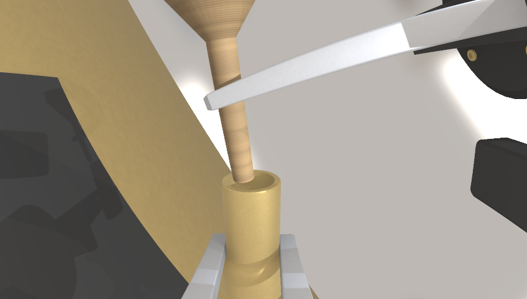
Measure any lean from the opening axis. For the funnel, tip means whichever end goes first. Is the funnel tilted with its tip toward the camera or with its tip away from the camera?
It's tilted 5° with its tip away from the camera.

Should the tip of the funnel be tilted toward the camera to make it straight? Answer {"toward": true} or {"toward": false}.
{"toward": true}

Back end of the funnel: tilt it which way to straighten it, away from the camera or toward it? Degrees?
Away from the camera, 5°

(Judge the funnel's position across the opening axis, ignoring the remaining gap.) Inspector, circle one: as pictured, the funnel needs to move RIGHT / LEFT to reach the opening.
Right

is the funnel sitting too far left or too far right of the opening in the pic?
too far left

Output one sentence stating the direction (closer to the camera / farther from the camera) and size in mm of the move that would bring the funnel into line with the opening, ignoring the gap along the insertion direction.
Move it 9 mm farther from the camera.

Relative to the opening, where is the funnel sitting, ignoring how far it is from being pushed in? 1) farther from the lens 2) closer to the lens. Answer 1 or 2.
2

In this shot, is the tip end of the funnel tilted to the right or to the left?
It's tilted to the right.

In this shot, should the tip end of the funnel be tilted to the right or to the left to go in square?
It should be tilted to the left.

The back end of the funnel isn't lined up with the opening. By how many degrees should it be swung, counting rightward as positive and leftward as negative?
+7°
